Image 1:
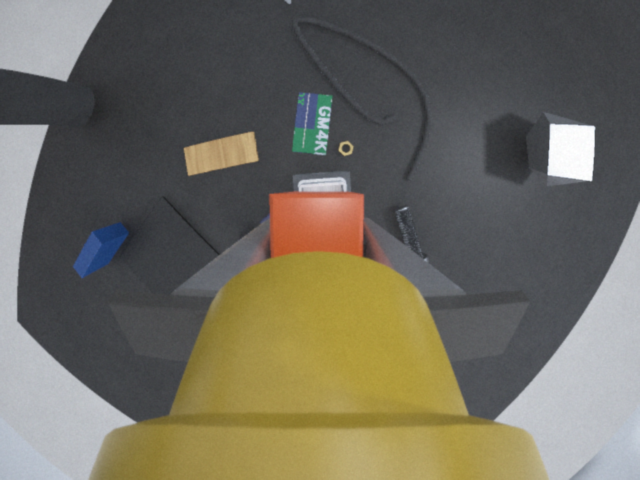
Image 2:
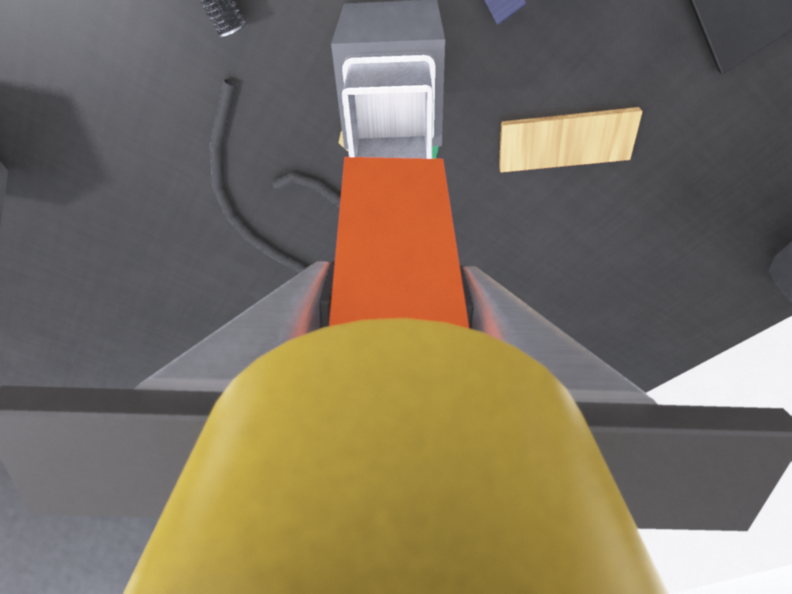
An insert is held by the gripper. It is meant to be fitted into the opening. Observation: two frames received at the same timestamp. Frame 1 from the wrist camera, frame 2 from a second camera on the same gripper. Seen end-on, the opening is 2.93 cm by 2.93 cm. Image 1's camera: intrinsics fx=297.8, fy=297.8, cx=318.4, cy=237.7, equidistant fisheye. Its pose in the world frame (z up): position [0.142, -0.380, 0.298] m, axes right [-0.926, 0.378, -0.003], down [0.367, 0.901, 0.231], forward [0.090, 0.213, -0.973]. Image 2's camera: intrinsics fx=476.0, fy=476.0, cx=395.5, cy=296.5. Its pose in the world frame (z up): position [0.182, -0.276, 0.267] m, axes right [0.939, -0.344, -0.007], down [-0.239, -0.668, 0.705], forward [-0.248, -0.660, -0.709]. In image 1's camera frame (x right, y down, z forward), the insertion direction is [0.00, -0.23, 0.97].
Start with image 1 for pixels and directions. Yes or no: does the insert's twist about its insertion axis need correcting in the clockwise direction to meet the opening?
No
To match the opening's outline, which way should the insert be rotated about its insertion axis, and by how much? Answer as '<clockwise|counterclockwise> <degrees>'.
counterclockwise 4
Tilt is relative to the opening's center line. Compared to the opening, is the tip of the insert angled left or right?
Right.
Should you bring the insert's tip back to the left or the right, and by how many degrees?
The left, 2°
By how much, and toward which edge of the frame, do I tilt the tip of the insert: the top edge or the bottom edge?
4° toward the top edge
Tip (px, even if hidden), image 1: x=321, y=217
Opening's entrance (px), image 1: x=323, y=206
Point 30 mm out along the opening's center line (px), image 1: x=324, y=213
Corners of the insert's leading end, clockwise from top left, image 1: x=297, y=193, x=346, y=193, x=345, y=241, x=297, y=241
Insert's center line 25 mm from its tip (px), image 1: x=320, y=223
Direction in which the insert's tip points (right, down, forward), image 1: [0.03, -0.17, 0.99]
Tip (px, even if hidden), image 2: x=392, y=195
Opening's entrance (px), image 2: x=389, y=131
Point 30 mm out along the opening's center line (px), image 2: x=387, y=171
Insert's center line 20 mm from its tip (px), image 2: x=393, y=237
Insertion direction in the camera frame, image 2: [0.01, -0.70, 0.71]
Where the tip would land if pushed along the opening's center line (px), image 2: x=393, y=130
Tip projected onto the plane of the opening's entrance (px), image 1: x=321, y=207
